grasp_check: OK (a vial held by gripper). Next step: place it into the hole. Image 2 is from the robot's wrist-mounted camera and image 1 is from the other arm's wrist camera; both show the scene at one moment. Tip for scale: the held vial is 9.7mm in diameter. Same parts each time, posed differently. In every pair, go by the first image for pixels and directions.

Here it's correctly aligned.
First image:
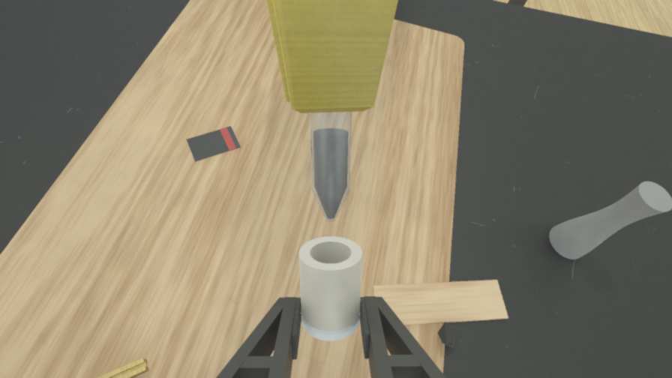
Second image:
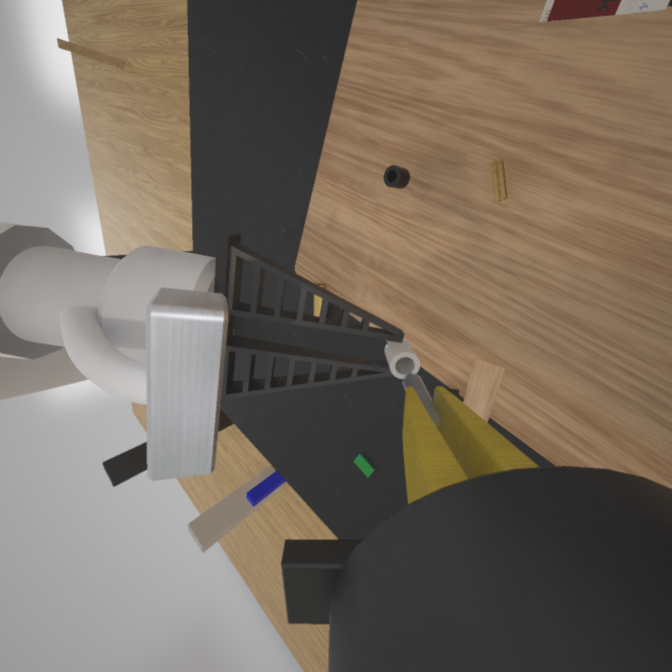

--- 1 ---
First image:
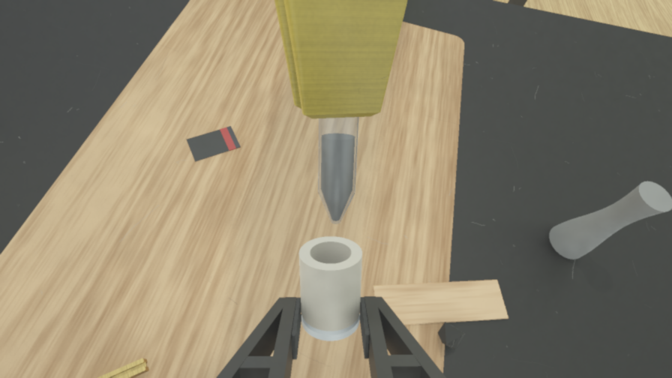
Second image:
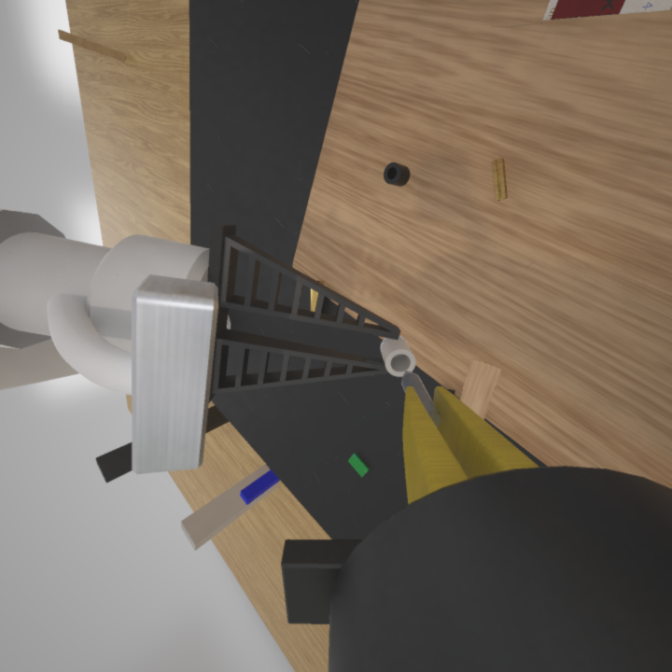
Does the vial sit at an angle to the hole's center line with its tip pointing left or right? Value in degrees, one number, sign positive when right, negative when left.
-1

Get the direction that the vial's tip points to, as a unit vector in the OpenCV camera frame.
[-0.03, 0.94, 0.33]

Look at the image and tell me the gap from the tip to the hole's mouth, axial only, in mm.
8 mm
